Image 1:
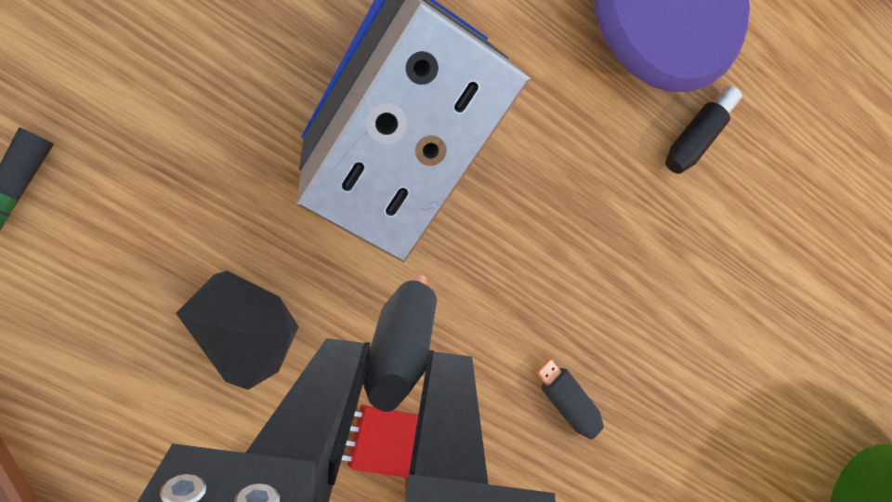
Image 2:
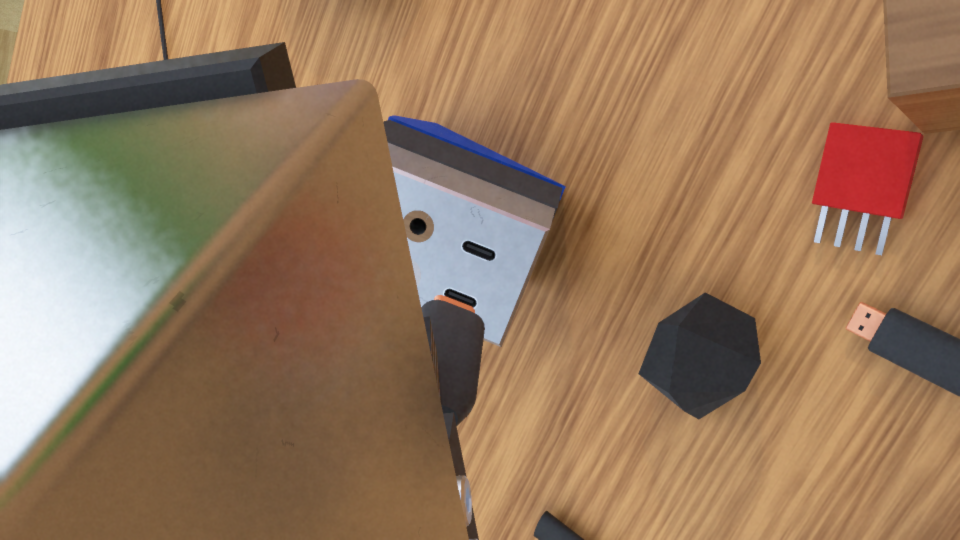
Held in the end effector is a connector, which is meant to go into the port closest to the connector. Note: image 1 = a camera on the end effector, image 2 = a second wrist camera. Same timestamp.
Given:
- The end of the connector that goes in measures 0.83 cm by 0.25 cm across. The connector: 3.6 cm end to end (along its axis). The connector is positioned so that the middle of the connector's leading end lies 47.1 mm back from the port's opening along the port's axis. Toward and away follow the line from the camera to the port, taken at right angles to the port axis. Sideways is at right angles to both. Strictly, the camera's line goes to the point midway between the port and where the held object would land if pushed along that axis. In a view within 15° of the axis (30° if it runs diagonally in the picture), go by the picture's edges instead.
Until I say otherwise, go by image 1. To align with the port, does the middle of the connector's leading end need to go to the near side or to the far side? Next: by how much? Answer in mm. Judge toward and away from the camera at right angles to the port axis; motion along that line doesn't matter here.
1.8 mm to the near side
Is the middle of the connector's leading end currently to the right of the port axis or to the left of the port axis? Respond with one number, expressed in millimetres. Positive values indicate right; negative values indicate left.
-0.6
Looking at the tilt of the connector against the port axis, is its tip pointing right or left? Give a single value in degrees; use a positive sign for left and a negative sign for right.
-12
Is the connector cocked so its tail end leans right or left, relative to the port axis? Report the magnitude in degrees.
12° left
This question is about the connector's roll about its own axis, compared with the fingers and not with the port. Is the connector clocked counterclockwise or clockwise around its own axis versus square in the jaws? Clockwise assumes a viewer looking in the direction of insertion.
Clockwise
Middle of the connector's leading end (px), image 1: [412, 289]
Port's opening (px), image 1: [396, 201]
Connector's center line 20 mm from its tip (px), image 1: [401, 341]
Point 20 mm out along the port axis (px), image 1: [403, 230]
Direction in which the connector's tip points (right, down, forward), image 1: [0.07, -0.43, 0.90]
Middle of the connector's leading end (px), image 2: [454, 305]
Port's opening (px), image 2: [478, 250]
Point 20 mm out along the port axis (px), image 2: [466, 270]
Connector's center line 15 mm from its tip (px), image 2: [446, 345]
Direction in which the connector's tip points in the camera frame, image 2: [0.07, -0.43, 0.90]
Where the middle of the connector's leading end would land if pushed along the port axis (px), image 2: [486, 250]
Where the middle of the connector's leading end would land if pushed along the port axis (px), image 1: [395, 208]
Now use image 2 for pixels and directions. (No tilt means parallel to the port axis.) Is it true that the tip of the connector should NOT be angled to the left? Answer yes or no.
yes
